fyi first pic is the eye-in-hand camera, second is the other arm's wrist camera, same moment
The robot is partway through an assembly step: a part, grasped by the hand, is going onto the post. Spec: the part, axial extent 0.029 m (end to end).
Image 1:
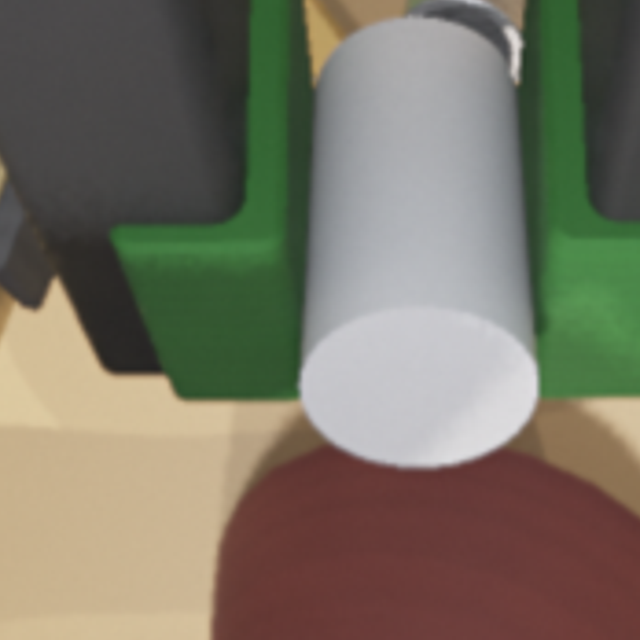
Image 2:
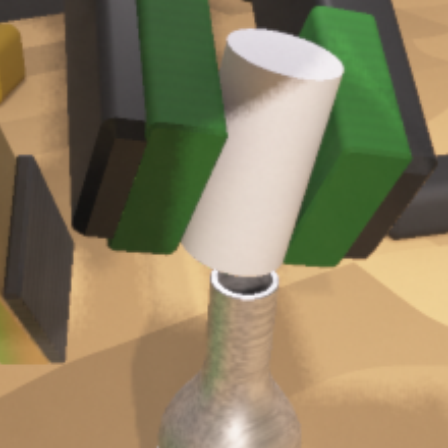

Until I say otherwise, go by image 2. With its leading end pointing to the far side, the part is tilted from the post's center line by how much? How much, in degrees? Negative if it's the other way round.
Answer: -3

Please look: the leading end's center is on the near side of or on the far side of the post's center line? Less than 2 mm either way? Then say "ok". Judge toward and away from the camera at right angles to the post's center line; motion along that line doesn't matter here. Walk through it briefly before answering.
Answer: Image 2: leading end at (231, 247), post at (244, 277)
Image 1: leading end at (416, 98), post at (460, 52)
Let g be the gap along the axis, d the offset away from image 2's camera, and s the offset to the right in image 2
s ≈ -2.3 mm
In image 2 it looks 4.1 mm out along the axis: 0.81 g + 0.59 d + 0.01 s = 4.1
In image 1 it looks 4.0 mm out along the axis: 0.63 g - 0.77 d + 0.07 s = 4.0
Solving: g = 5.7 mm, d = -0.8 mm
Final answer: ok

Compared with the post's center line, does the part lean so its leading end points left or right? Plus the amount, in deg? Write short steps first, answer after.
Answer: Leading end at (231, 247)
20 mm back along its center line: (267, 118)
If it were straight, that would be at (241, 117)
The difference has a component of 25.9 px right
At about 7.8 px/mm, that's 25.9 / 7.8 = 3.3 mm
Its tail end leans asin(3.3 / 20) = 9° that way, so its leading end points left
Final answer: left, 9 degrees

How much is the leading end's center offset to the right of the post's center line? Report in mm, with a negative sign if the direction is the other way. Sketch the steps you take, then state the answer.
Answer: Leading end at (231, 247), post at (244, 277)
Gap along the axis ≈ 5.7 mm
Pushed straight on, it lands at (228, 279)
Its miss has a component of 15.8 px left
Scale that way ≈ 6.97 px/mm
Offset = 15.8 / 6.97 = 2.3 mm
Final answer: -2.3
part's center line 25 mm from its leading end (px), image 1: (418, 345)
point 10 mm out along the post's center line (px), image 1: (438, 138)
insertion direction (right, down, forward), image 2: [-0.09, 0.80, 0.59]
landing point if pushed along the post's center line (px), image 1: (428, 50)
